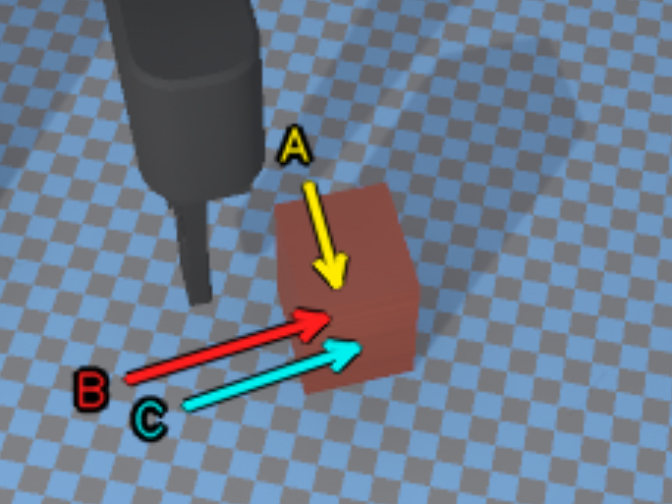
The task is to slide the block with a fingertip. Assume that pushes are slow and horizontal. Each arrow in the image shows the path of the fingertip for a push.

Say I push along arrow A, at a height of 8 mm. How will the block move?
It slides along with almost no turn.
